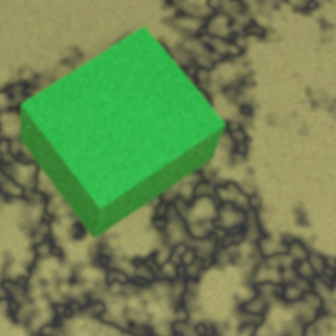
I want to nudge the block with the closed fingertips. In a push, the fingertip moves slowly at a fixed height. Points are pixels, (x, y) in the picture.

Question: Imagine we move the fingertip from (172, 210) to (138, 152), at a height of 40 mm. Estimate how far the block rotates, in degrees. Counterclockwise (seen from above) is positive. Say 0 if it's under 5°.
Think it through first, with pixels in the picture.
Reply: In the picture, it goes mostly up.
The center of mass is at (119, 132). Projected to the push's height, it's at (122, 118).
The push's line passes through the center of mass.
Pushing up, through the center of mass, slides it with almost no turn.
Answer: 0
